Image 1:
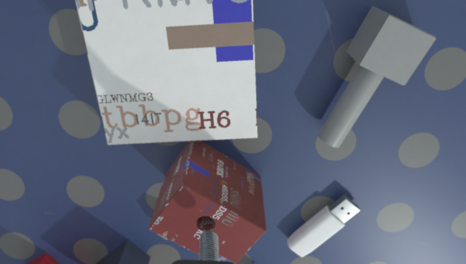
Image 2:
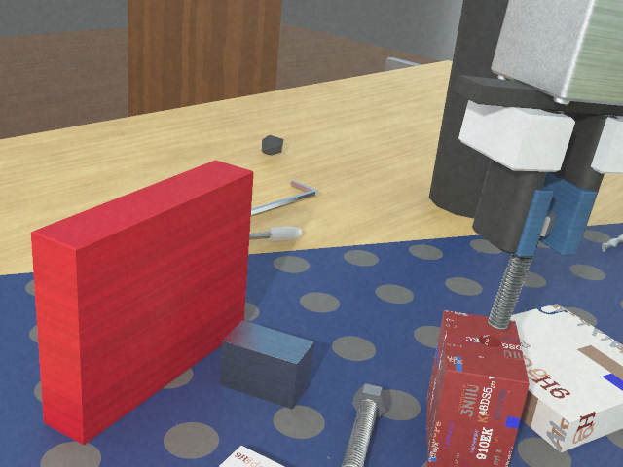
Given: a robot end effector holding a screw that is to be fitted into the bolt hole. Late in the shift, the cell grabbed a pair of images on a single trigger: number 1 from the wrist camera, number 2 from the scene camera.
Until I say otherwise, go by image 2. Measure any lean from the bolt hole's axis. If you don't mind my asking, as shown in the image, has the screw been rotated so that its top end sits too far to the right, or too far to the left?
Its top end sits 6° too far to the right.
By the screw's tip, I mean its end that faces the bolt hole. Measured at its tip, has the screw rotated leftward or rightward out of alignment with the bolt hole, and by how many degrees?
Leftward, 6°
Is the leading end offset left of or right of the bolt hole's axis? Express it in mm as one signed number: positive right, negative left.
1.3
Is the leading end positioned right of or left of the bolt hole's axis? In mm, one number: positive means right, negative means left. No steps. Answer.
1.3
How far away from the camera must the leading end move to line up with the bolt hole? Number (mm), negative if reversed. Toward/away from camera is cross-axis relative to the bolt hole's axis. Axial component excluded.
1.5
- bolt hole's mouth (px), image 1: [205, 223]
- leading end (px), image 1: [208, 237]
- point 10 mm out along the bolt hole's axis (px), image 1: [204, 239]
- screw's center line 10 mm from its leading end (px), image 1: [208, 252]
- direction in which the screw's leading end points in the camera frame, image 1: [-0.05, -0.36, 0.93]
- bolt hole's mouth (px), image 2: [490, 341]
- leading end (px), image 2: [497, 324]
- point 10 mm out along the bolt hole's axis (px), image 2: [494, 319]
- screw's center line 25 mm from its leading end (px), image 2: [517, 267]
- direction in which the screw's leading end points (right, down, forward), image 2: [-0.20, 0.89, 0.42]
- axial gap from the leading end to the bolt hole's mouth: 9.0 mm
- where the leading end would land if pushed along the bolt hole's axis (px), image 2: [492, 344]
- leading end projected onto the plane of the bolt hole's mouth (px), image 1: [210, 224]
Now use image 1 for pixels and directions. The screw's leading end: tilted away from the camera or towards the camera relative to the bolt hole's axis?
away
